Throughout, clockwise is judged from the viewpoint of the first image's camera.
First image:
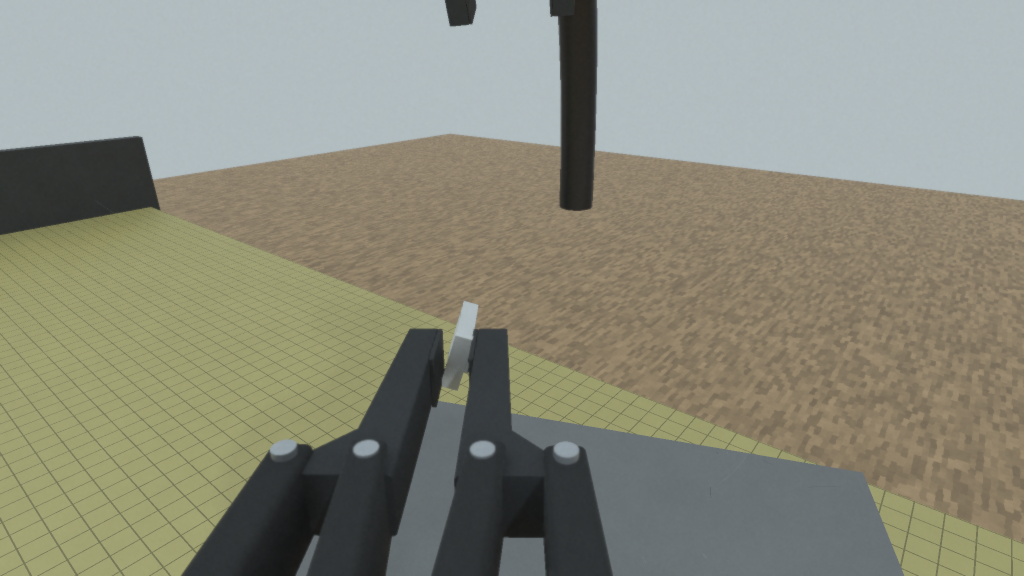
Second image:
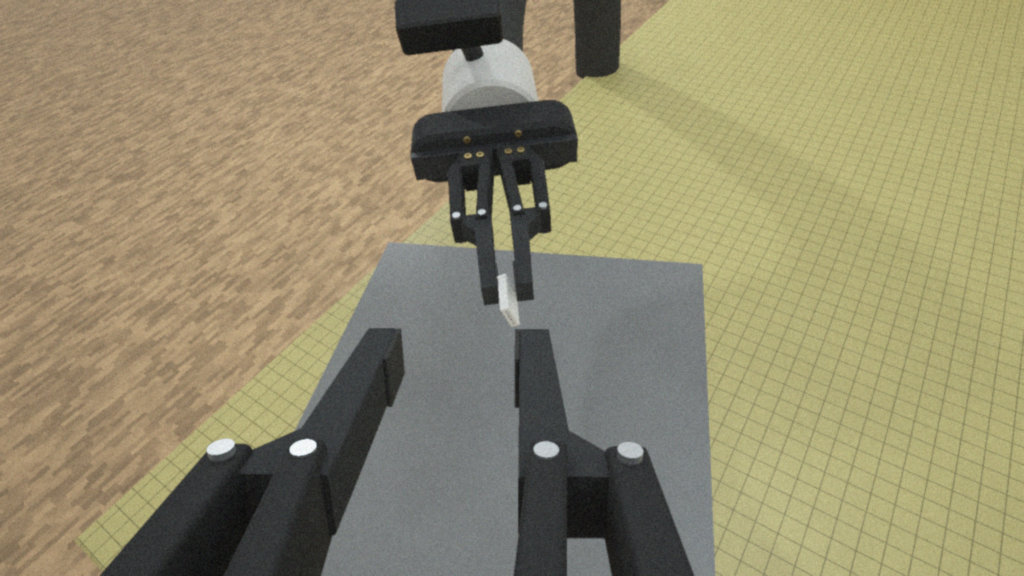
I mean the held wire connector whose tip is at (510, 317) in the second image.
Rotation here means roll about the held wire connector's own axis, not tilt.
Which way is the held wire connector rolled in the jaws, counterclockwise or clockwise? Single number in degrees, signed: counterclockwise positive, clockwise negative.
-17
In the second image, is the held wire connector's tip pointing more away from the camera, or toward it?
Toward
